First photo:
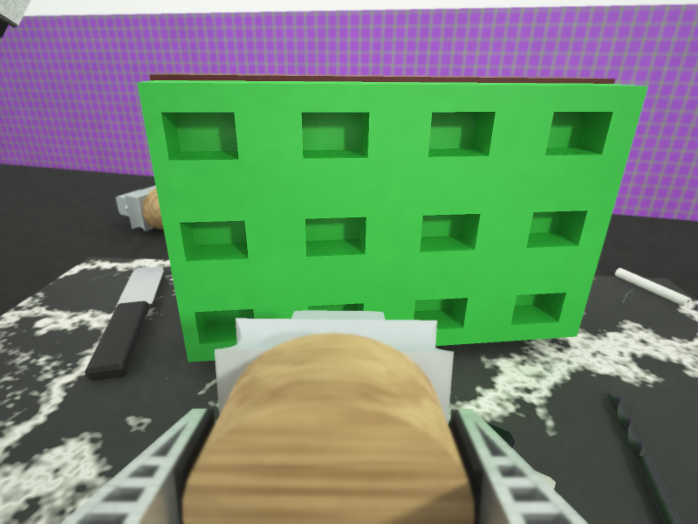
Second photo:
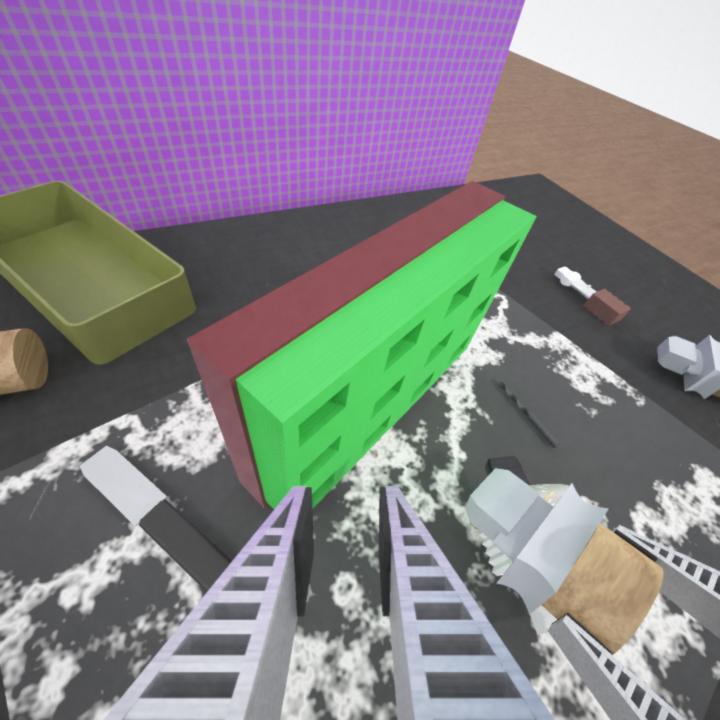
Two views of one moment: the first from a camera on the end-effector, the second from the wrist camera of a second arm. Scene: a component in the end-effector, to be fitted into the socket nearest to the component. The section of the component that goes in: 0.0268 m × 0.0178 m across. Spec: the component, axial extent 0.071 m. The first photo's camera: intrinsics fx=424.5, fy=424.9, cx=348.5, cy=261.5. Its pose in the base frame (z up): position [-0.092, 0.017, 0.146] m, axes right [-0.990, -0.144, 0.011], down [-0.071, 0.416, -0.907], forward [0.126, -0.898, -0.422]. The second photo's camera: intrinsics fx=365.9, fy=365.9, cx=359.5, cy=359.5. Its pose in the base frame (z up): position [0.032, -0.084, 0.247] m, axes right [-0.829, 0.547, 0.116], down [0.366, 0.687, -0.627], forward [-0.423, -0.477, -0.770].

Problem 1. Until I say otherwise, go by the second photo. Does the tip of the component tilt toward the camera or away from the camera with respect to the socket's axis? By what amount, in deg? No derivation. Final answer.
away, 13°
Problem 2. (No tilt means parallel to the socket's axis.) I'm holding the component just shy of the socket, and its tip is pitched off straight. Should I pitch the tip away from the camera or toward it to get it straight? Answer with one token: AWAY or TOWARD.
TOWARD
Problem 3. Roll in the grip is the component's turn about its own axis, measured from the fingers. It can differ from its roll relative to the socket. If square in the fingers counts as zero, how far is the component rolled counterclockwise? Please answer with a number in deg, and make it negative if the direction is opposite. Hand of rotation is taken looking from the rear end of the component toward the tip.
-1
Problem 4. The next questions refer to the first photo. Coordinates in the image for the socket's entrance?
[336, 237]
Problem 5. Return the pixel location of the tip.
[338, 331]
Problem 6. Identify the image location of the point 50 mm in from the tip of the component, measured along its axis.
[333, 432]
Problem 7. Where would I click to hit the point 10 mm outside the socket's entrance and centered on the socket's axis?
[338, 245]
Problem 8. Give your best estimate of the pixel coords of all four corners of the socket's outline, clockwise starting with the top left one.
[305, 218], [366, 217], [365, 254], [306, 256]
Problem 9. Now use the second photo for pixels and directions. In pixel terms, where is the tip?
[480, 488]
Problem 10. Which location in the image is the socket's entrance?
[387, 397]
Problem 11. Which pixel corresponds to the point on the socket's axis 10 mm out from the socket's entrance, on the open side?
[401, 408]
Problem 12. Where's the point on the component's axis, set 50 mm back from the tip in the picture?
[577, 568]
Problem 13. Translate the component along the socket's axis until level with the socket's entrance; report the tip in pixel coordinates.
[380, 408]
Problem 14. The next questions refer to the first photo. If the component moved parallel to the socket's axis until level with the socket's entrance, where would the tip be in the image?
[324, 249]
